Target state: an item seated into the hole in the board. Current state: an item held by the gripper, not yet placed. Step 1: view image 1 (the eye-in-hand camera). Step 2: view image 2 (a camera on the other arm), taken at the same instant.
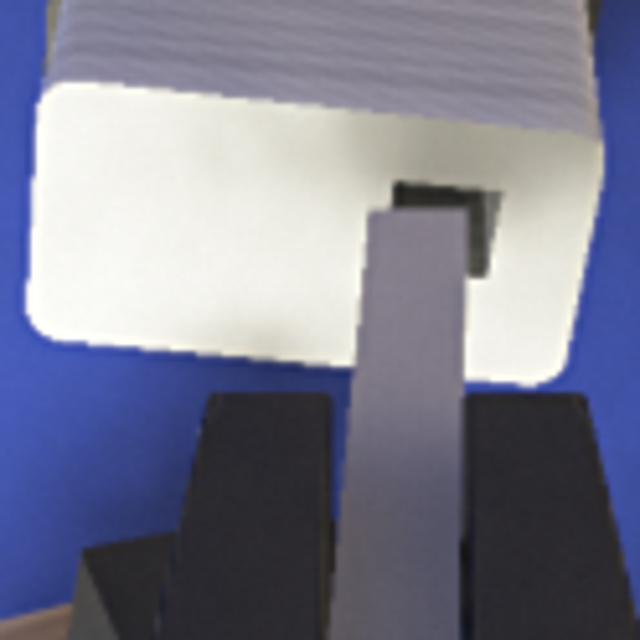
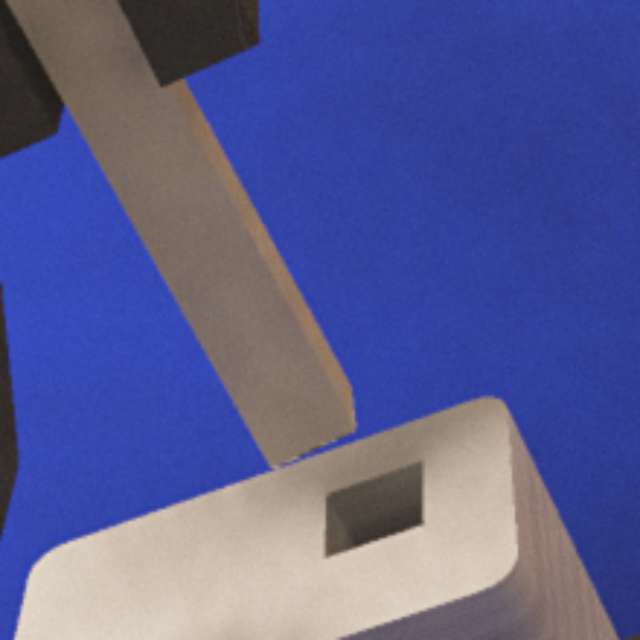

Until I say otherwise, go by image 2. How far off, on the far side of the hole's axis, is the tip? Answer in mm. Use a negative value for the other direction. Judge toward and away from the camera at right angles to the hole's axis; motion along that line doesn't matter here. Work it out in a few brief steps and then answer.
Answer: Image 2: tip at [313, 430], hole at [374, 509]
Image 1: tip at [418, 249], hole at [441, 230]
Let g be the gap along the axis, d the offset away from image 2's camera, and s the offset to the right in image 2
s ≈ -1.4 mm
In image 2 it looks 8.1 mm out along the axis: 0.84 g + 0.54 d = 8.1
In image 1 it looks 1.5 mm out along the axis: 0.58 g - 0.81 d - 0.12 s = 1.5
Solving: g = 7.3 mm, d = 3.6 mm
Answer: +3.6
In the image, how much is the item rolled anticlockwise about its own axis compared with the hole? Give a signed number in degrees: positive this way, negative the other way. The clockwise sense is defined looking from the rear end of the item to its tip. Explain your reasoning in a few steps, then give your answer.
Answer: Across its tip, its midline runs from [276, 448] to [351, 413]
Matched to the hole, that would run from [276, 446] to [351, 415]
So it's rolled about 7° anticlockwise
Answer: +7
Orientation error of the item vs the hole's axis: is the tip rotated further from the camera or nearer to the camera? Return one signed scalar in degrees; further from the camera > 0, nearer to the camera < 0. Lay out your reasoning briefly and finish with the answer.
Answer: If it were straight, the item would be seen about 59° from end-on
It's seen about 66° from end-on
Its rear end leans 66 - 59 = 7° further from the camera, so its tip points nearer to the camera
Answer: -7
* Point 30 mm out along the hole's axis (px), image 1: [447, 467]
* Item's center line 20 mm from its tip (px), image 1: [410, 385]
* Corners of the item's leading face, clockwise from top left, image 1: [373, 210], [462, 211], [461, 288], [374, 286]
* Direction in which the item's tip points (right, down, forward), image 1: [0.04, -0.49, 0.87]
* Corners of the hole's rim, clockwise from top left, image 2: [326, 494], [422, 460], [424, 524], [323, 559]
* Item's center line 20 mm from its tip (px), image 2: [205, 234]
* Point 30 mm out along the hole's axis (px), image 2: [224, 223]
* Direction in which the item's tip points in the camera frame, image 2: [0.43, 0.84, 0.32]
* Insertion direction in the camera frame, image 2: [0.39, 0.82, 0.42]
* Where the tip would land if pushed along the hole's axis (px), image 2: [348, 496]
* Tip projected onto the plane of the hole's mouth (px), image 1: [417, 197]
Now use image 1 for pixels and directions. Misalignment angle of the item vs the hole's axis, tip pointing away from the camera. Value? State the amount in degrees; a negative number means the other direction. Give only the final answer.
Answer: +6
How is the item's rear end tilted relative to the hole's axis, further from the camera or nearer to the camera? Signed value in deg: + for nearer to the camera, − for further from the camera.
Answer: +6
